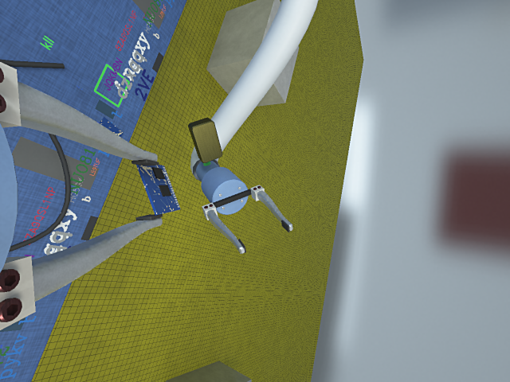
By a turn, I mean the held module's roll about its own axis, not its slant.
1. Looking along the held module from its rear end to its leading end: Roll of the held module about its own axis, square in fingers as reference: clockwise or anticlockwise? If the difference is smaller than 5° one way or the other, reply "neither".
Anticlockwise
